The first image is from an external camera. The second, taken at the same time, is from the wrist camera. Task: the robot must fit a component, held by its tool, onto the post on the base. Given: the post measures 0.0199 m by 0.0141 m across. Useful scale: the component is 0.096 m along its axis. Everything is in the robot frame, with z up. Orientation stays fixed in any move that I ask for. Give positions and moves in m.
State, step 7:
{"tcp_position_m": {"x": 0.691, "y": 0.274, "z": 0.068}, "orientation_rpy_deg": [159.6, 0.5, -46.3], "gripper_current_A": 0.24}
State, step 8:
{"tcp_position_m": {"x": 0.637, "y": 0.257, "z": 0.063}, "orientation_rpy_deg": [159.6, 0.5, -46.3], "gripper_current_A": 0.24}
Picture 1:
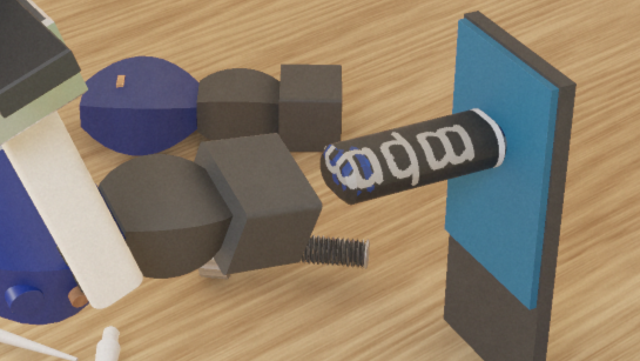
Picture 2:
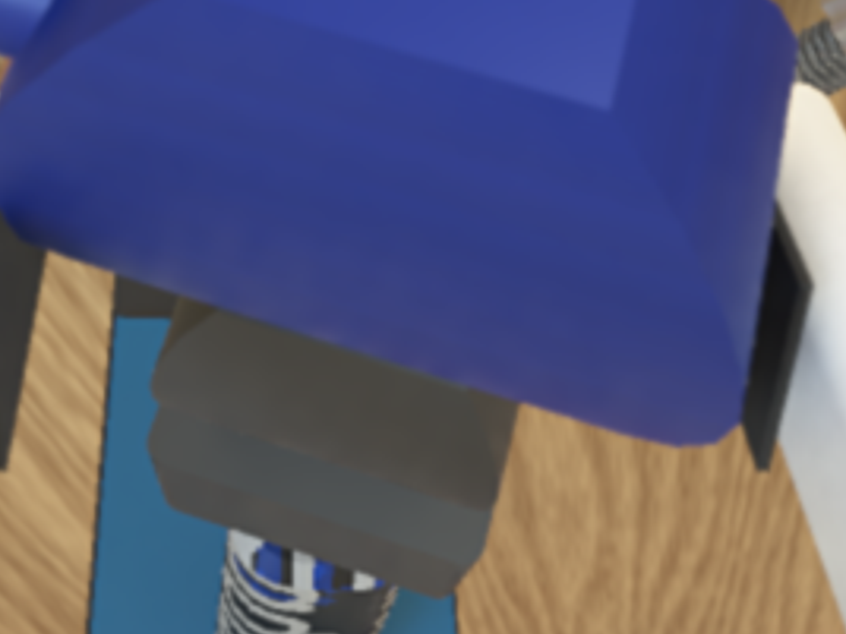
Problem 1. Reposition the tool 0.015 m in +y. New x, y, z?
{"x": 0.637, "y": 0.272, "z": 0.063}
